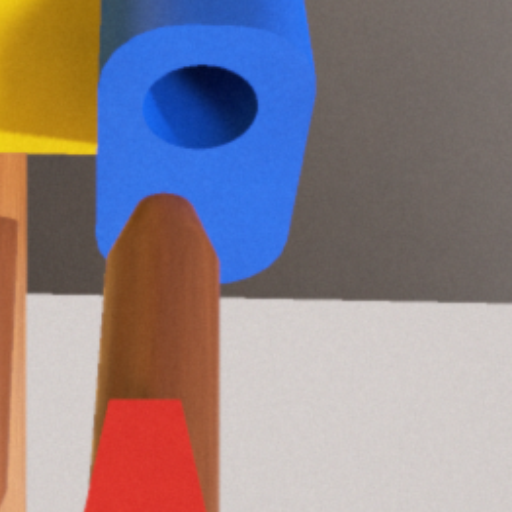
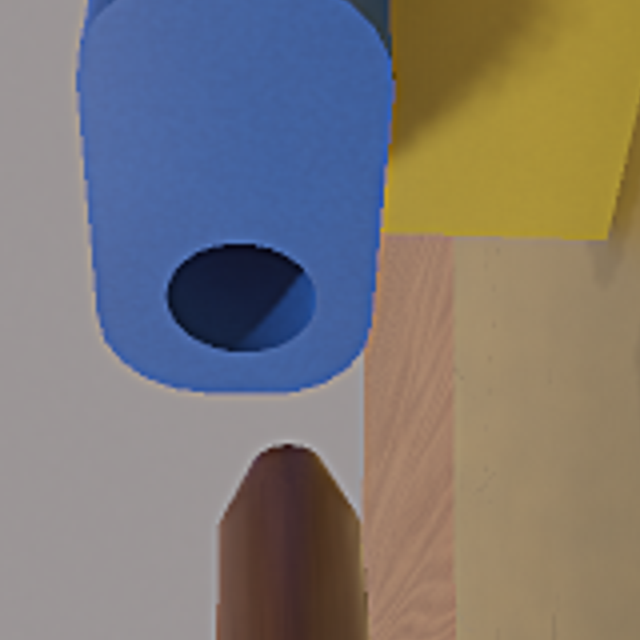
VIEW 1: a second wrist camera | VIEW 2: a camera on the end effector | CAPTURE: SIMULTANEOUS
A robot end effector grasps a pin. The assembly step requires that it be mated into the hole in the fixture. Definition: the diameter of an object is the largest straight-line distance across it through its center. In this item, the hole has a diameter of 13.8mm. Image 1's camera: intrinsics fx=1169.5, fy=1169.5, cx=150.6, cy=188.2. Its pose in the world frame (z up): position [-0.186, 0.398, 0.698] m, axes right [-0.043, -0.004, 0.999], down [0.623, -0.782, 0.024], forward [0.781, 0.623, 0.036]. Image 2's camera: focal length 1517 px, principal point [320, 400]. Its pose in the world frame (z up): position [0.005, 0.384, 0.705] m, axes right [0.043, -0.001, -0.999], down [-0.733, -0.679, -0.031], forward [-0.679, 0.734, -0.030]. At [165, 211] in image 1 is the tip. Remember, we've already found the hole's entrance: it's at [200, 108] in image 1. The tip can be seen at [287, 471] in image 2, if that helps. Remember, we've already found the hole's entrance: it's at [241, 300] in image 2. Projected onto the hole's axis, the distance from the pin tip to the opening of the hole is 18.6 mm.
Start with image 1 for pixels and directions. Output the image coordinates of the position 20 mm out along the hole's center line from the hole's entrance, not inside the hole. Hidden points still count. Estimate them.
[207, 236]
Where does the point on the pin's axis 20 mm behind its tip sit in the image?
[158, 375]
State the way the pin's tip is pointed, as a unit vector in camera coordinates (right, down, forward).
[0.04, -0.77, 0.63]
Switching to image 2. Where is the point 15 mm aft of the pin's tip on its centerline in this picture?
[292, 610]
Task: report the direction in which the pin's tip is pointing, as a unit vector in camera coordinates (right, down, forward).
[-0.04, -0.69, 0.72]
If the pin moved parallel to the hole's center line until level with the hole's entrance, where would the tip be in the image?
[290, 318]
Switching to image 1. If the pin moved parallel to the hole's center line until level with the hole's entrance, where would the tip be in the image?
[162, 93]
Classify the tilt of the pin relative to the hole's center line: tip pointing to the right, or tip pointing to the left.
Right
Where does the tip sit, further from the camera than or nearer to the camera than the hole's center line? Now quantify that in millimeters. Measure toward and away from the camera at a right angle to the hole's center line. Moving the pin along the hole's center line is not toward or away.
Nearer, 2.6 mm
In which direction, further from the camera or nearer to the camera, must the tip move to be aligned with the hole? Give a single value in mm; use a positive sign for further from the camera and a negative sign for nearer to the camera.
2.6
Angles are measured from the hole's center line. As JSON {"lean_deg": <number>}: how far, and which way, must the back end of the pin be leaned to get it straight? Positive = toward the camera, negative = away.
{"lean_deg": 3}
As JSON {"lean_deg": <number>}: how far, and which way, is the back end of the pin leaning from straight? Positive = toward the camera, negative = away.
{"lean_deg": -3}
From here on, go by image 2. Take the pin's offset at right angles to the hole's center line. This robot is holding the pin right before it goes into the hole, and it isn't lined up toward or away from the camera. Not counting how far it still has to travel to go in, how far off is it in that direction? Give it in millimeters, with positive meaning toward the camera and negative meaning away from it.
-2.1 mm
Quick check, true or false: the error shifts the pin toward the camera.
False
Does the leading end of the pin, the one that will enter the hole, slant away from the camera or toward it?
away
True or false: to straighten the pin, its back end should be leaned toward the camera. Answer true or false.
false
